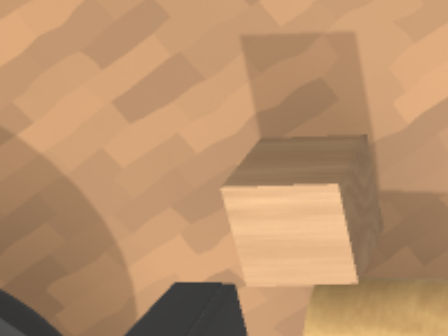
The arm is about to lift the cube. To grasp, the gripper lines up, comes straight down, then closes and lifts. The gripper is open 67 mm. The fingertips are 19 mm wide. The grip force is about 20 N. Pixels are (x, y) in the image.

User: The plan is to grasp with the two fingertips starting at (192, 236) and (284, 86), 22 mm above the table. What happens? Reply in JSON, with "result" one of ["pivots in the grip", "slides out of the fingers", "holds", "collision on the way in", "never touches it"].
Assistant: {"result": "slides out of the fingers"}
